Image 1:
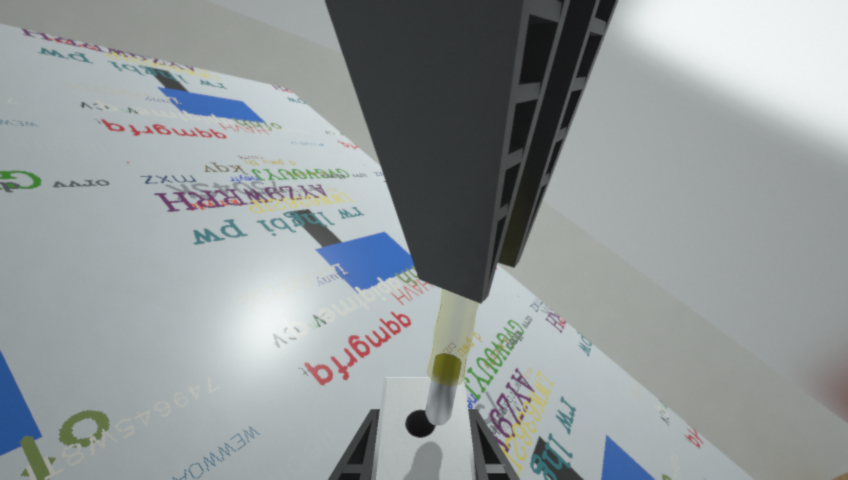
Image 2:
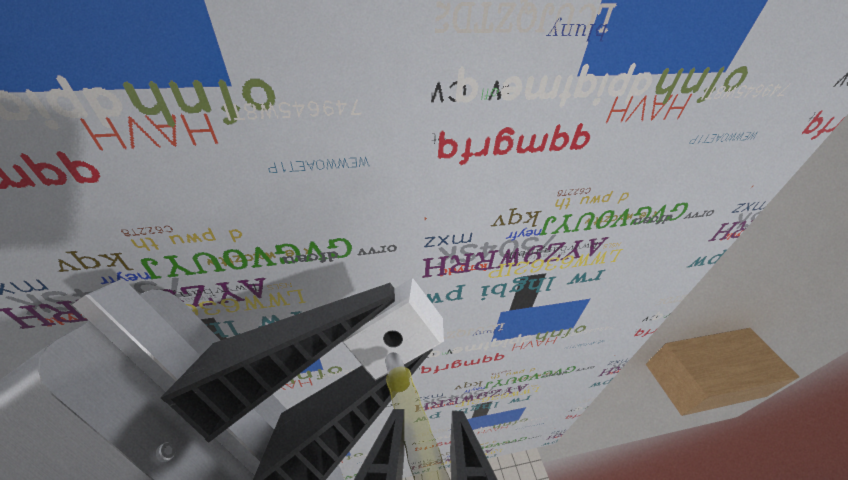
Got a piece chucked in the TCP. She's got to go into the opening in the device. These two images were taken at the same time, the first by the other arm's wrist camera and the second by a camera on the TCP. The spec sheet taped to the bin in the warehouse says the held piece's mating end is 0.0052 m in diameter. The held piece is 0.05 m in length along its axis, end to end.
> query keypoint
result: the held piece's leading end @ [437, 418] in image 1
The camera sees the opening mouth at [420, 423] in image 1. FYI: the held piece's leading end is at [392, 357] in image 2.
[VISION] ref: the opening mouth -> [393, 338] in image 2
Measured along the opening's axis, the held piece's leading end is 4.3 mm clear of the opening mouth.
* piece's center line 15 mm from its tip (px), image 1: [450, 350]
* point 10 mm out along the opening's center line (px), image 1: [420, 389]
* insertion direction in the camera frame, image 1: [0.00, 0.89, 0.45]
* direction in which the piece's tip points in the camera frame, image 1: [-0.16, 0.97, 0.20]
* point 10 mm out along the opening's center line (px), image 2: [389, 358]
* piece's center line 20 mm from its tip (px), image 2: [406, 402]
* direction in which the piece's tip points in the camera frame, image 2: [-0.27, -0.28, 0.92]
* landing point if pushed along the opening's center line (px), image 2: [393, 349]
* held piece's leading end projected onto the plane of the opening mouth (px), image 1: [436, 432]

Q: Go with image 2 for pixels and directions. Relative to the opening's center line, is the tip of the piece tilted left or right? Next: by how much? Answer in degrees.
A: 17° left

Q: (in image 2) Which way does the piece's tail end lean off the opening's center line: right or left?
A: right

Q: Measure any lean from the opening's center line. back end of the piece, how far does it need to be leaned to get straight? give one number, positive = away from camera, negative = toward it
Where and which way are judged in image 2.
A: +4°

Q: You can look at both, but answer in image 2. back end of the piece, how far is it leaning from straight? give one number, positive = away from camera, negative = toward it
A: -4°

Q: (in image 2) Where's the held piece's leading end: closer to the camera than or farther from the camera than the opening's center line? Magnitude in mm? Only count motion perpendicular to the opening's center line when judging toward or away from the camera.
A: 3.8 mm farther

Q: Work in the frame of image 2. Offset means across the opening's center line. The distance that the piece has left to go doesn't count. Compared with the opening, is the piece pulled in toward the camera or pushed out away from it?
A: Pushed out

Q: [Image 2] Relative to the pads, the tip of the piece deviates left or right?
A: left

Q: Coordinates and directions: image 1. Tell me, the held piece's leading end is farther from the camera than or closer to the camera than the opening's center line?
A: closer

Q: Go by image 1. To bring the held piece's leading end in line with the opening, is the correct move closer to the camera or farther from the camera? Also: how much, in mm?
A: 2.0 mm farther
